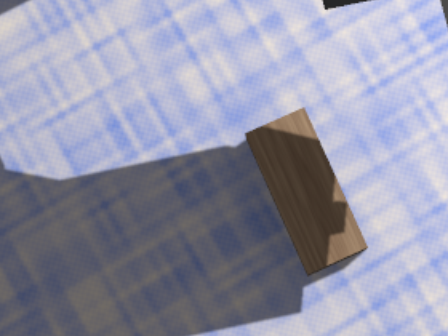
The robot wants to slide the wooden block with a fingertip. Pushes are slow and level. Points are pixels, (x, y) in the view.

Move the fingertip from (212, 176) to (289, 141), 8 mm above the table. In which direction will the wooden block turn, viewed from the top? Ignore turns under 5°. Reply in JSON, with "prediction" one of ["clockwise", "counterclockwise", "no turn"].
{"prediction": "clockwise"}

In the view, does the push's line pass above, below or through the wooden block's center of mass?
Above it

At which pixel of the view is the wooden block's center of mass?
(305, 192)

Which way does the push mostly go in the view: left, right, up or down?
right
